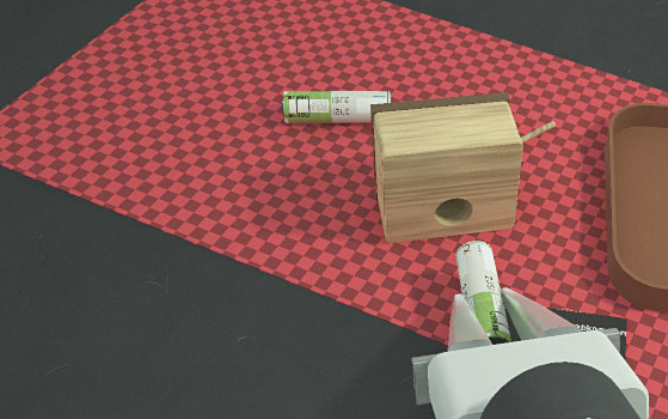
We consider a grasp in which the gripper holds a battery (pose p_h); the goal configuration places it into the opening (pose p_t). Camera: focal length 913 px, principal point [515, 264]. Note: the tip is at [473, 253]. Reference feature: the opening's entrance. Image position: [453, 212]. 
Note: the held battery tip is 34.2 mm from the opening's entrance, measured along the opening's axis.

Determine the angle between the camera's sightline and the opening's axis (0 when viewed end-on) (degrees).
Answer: 47

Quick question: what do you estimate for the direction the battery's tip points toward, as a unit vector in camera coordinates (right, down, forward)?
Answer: [-0.17, -0.72, 0.68]

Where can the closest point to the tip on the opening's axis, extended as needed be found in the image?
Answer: [465, 254]

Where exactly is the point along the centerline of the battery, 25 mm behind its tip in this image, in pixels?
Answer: [480, 285]

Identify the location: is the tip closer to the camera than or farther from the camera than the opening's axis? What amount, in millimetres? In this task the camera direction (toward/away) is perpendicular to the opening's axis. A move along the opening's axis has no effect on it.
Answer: 1 mm farther

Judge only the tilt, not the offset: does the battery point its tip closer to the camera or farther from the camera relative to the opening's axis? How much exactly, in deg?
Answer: 4° farther

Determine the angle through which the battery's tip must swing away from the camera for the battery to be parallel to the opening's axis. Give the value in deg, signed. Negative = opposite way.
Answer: -4

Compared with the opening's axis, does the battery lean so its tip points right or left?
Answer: right

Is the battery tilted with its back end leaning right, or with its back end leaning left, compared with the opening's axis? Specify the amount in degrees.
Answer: 3° left

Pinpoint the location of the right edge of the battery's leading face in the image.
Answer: [491, 249]

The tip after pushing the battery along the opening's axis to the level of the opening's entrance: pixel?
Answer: [462, 211]

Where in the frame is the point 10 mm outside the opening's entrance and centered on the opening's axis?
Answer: [457, 224]

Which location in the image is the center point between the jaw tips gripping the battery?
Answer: [481, 294]

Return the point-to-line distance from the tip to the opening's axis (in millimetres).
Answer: 5
